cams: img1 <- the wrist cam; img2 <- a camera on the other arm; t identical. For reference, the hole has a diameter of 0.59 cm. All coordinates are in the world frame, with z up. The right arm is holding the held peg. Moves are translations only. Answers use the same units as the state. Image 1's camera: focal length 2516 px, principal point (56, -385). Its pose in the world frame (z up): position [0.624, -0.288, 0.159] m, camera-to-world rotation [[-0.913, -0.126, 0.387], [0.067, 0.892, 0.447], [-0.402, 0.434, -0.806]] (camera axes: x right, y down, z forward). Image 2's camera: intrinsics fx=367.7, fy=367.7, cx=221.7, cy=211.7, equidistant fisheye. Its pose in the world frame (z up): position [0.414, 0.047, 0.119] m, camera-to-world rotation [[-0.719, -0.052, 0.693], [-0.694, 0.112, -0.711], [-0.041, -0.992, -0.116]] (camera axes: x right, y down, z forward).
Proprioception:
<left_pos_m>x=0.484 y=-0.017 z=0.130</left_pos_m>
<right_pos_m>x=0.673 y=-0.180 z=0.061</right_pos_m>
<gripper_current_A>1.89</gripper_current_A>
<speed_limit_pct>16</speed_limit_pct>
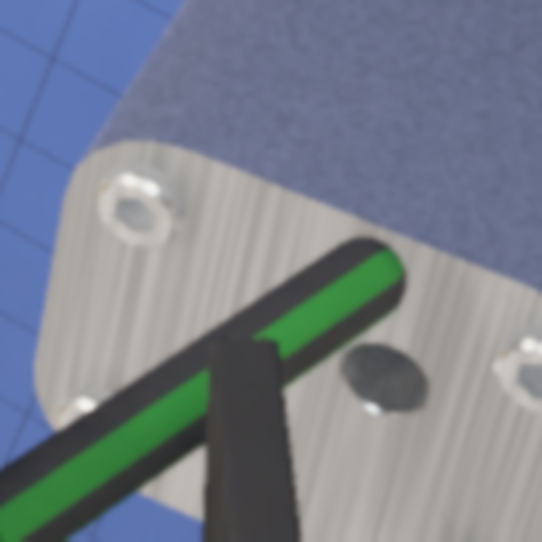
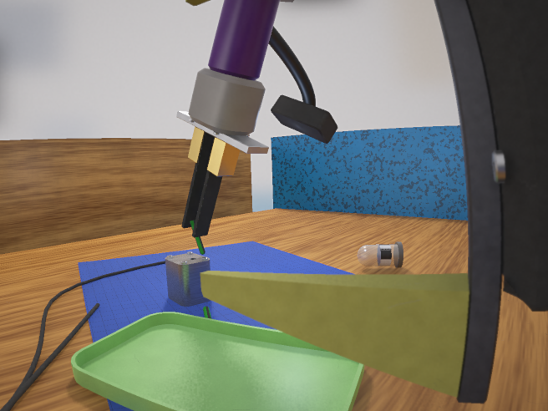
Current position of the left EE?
x=0.484 y=-0.017 z=0.130

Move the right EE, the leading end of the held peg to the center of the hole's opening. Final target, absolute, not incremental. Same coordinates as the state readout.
x=0.674 y=-0.168 z=0.059
